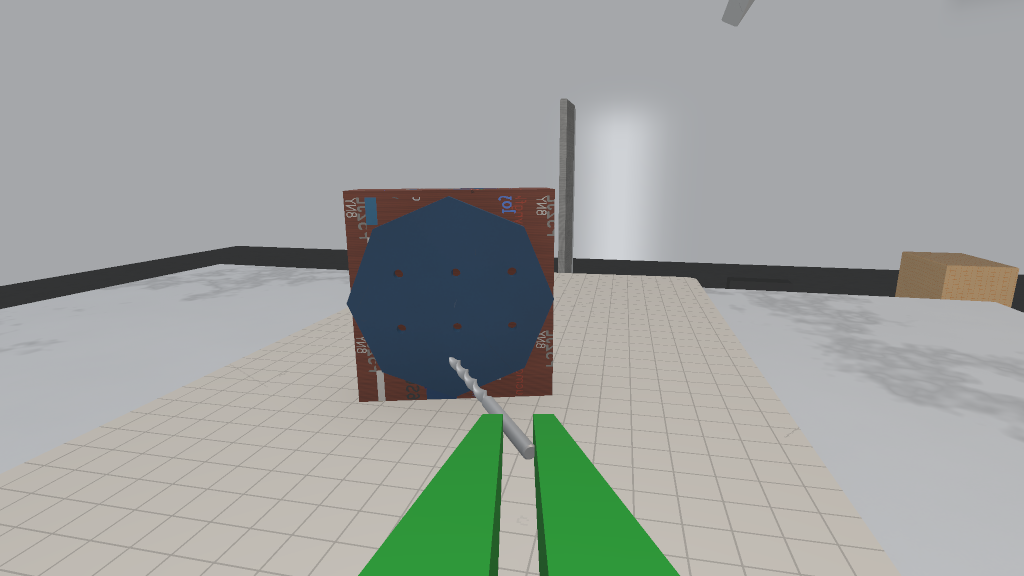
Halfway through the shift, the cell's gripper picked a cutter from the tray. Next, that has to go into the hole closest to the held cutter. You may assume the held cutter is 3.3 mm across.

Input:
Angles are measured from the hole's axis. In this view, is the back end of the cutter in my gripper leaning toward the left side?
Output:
No
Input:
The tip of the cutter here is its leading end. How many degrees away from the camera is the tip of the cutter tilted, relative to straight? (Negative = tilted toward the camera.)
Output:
4°
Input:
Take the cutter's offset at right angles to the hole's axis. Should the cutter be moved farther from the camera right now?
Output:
Yes
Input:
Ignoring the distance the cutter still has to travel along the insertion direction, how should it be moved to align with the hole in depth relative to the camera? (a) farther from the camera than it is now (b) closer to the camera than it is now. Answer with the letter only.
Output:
a
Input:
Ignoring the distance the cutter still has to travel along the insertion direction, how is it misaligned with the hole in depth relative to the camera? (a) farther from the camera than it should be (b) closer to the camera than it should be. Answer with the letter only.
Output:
b
